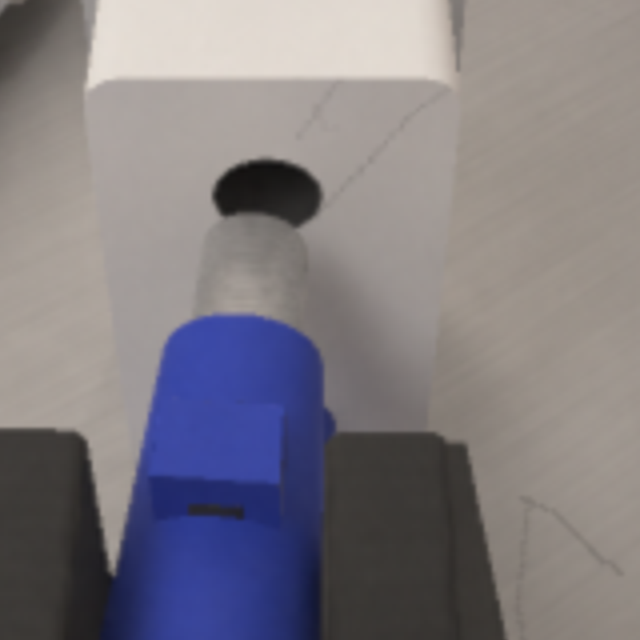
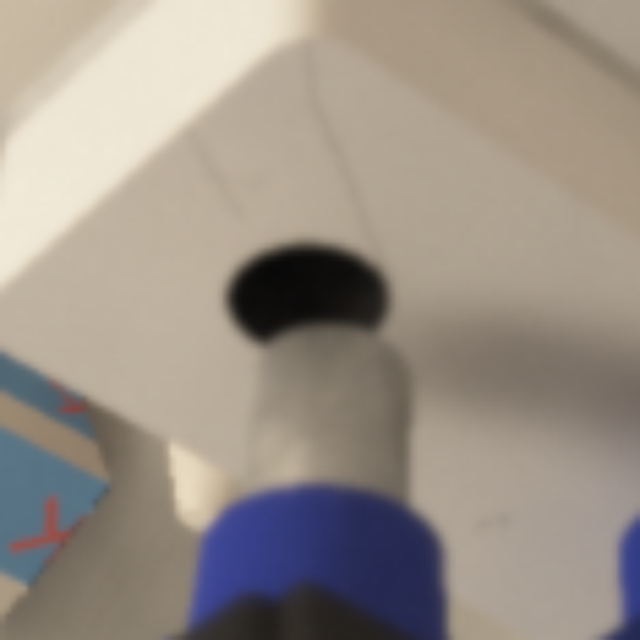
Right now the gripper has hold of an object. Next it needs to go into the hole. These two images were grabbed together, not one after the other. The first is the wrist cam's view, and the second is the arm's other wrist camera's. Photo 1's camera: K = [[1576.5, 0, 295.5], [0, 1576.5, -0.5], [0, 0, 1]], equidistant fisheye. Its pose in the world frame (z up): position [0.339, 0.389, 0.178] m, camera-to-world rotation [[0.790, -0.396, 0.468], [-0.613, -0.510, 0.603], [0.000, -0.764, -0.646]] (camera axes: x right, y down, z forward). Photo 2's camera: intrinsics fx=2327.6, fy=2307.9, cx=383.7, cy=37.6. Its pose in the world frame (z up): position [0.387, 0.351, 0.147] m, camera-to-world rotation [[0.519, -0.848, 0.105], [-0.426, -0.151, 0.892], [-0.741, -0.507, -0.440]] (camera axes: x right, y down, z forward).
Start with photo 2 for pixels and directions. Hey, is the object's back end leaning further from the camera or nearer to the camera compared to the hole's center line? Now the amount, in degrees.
2.9 degrees further
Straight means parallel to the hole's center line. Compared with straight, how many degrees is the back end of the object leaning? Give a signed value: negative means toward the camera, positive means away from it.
+2.9°
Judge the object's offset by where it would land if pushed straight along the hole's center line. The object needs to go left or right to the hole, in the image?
Left
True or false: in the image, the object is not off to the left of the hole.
True
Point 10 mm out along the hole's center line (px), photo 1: [265, 302]
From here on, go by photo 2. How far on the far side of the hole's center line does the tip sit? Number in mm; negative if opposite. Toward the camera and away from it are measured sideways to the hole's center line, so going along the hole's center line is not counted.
+2.2
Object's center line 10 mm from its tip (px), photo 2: [323, 543]
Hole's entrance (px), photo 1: [267, 197]
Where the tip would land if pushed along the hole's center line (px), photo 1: [256, 218]
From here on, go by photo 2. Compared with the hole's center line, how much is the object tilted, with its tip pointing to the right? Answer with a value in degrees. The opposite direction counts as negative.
+2.4
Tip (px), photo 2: [332, 374]
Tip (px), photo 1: [255, 247]
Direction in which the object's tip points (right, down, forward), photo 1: [0.07, -0.65, 0.76]
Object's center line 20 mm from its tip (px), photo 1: [230, 475]
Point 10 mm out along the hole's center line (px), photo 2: [306, 457]
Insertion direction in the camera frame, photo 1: [0.00, -0.65, 0.76]
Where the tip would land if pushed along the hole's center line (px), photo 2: [332, 331]
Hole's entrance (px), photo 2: [308, 300]
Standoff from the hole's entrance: 2.9 mm
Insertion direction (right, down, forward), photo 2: [-0.02, -0.64, 0.77]
